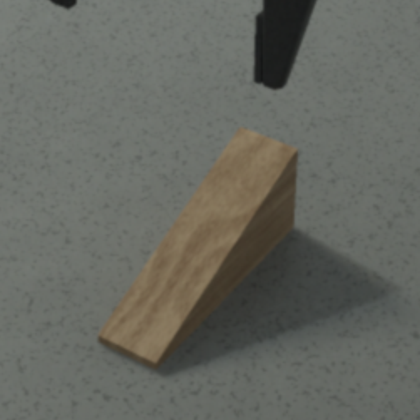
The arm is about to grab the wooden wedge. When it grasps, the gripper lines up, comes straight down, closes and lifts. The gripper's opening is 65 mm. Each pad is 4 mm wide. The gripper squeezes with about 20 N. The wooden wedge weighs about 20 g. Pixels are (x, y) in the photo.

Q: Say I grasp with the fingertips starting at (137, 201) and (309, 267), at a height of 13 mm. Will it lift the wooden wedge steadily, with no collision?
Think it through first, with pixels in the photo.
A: Way in: clear.
The fingers overlap it by 11 mm from their tips.
Width at the pads: 21 mm
Once gripped, the pads press on it head-on.
Weight: about 20 g
Center of mass: (219, 236), 1 mm horizontally from the middle of where it's gripped
The pads can hold that.
Answer: Yes.
